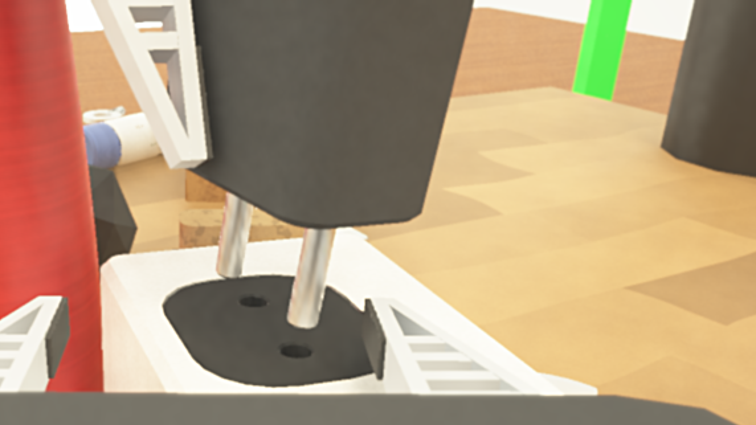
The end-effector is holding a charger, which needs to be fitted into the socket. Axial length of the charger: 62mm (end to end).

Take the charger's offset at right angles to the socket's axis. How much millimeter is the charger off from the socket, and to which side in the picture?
1.9 mm to the left
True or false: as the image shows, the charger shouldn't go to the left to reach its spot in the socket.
True
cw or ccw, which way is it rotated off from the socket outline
ccw
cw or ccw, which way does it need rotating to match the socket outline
cw
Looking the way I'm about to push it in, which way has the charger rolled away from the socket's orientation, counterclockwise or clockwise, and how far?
Counterclockwise, 16°.
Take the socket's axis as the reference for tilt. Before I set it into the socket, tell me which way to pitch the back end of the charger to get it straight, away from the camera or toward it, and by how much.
Toward the camera by 2°
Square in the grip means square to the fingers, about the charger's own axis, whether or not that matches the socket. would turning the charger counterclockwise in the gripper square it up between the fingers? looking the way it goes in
no
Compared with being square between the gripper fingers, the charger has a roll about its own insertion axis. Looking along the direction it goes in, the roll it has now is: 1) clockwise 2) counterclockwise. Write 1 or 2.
2
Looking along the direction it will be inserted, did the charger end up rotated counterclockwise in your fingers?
Yes
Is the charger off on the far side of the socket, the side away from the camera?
No
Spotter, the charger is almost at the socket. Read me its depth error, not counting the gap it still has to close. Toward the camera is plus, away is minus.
+6.8 mm
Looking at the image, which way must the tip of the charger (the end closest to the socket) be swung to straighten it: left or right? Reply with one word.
right
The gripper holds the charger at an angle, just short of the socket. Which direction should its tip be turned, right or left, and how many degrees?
Right, 7 degrees
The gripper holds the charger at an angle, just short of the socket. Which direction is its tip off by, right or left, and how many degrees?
Left, 7 degrees
